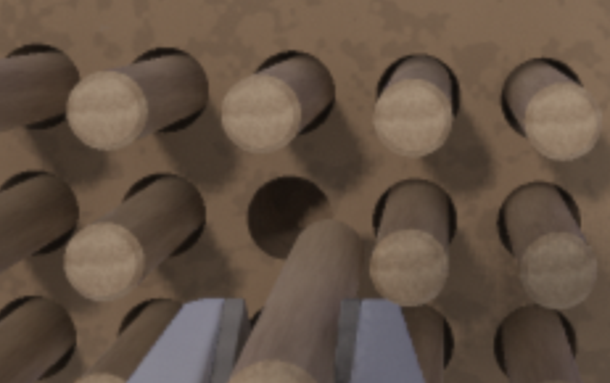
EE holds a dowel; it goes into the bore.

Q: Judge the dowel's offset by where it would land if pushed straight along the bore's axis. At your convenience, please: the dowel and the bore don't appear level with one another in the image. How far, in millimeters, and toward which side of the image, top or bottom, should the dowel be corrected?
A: Toward the top, 1 mm
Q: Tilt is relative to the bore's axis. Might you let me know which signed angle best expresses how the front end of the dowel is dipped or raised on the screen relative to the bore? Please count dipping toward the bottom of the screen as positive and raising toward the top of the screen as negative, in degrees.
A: -2°
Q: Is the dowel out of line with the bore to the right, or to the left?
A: right
